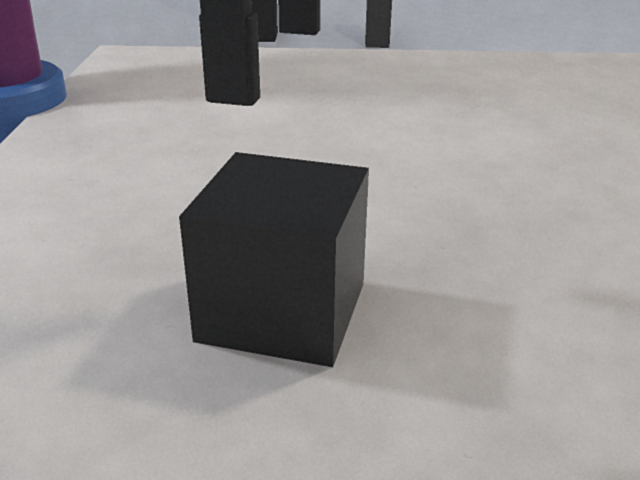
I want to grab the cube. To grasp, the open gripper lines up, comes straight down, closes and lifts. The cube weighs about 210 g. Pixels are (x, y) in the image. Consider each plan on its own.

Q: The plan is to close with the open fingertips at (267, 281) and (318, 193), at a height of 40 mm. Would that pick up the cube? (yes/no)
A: yes

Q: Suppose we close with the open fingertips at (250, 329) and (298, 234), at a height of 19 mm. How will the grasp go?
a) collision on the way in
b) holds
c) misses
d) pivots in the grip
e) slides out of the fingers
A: b

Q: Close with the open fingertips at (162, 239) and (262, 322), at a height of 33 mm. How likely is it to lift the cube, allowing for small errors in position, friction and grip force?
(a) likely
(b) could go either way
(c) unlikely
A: c

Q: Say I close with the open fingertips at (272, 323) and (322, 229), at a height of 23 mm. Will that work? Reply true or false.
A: true

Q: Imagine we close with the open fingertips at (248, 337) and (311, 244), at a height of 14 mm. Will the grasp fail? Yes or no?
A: No

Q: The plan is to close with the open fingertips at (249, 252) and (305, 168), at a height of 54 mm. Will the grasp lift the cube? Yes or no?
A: Yes

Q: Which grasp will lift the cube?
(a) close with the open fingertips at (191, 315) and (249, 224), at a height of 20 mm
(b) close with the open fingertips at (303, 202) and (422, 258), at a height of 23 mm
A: (a)
